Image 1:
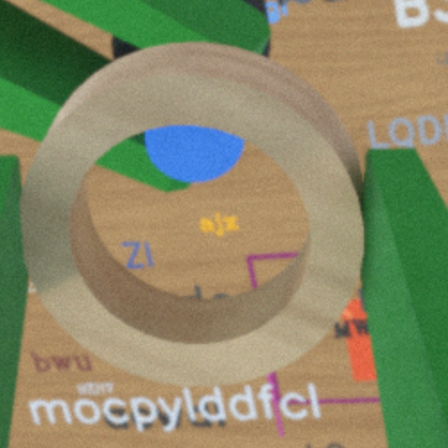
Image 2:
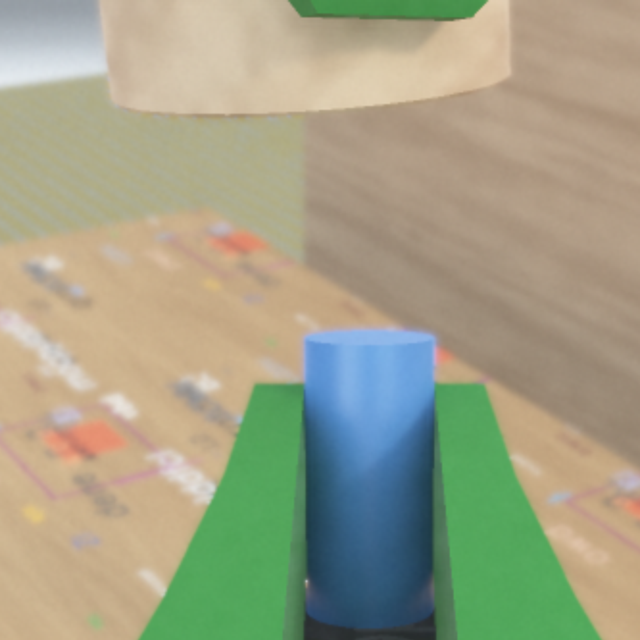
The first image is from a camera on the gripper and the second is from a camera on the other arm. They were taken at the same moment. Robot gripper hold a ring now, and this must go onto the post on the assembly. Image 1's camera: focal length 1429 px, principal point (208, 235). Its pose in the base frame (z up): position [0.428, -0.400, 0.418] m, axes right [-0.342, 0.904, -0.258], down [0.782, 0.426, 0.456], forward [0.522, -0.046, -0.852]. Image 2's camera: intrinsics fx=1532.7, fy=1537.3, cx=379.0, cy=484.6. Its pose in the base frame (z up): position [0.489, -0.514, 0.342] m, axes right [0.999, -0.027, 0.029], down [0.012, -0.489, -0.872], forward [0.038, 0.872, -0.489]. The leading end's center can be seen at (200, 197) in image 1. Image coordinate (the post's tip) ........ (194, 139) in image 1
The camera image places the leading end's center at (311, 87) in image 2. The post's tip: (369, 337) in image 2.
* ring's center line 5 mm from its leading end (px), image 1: (193, 223)
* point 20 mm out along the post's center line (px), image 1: (199, 255)
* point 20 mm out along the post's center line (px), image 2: (368, 51)
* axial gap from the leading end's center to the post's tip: 17.5 mm
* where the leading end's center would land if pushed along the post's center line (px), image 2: (314, 339)
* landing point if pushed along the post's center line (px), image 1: (196, 100)

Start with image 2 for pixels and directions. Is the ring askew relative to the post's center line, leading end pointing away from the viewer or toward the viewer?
away

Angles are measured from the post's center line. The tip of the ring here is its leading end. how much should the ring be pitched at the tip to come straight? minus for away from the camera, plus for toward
+9°

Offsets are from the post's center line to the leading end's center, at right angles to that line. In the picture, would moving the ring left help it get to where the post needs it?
No

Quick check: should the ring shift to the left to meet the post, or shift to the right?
It should shift to the right.

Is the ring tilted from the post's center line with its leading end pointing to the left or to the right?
right

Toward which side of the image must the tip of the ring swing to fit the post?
Left

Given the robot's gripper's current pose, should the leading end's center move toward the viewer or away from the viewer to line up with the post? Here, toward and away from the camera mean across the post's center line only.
away

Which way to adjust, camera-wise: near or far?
Far.

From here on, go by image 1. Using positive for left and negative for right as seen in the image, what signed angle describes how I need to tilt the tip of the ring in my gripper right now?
7°

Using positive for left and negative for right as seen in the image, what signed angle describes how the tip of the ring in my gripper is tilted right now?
-7°

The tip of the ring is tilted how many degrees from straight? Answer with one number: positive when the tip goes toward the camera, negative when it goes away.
-7°

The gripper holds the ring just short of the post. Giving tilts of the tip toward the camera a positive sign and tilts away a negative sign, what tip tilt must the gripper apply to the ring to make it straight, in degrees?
+7°
